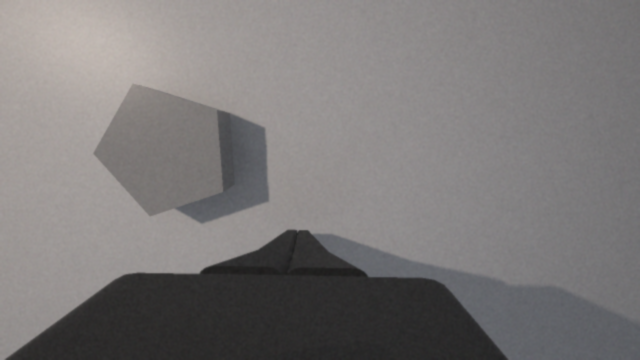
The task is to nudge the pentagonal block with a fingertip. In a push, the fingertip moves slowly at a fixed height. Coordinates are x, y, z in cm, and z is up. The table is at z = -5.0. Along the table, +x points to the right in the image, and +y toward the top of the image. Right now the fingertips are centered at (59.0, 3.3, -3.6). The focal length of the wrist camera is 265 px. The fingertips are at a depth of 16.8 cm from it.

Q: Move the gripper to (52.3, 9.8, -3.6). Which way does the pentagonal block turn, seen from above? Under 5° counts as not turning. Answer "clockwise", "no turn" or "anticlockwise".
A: anticlockwise

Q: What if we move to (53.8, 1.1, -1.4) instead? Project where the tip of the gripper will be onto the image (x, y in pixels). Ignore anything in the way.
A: (203, 286)

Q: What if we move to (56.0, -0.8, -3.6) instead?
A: (252, 293)

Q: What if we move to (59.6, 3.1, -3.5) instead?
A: (306, 238)
